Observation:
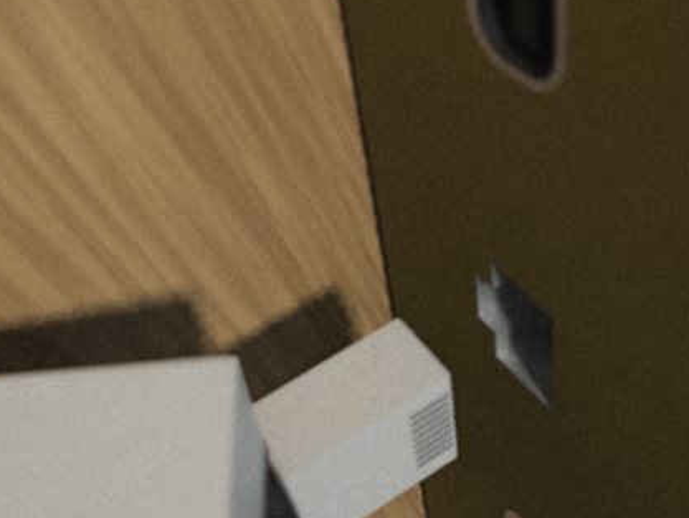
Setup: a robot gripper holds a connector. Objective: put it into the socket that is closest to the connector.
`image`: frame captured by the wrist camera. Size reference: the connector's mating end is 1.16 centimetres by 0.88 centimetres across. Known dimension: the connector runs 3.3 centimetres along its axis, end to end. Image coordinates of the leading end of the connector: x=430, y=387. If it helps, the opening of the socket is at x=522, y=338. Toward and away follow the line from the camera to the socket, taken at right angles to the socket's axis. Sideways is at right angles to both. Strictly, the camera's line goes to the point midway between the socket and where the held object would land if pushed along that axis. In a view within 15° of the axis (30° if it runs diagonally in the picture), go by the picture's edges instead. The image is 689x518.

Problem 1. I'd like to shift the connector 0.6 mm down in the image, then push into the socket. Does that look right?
Yes. It's already straight, so go ahead.
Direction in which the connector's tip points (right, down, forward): [0.85, -0.45, 0.27]
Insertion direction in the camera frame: [0.85, -0.45, 0.27]
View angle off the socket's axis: 67.4°
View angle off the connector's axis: 73.4°

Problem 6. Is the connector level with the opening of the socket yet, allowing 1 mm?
No
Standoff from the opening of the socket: 8.8 mm
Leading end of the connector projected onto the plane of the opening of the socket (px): x=516, y=332
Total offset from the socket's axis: 0.7 mm
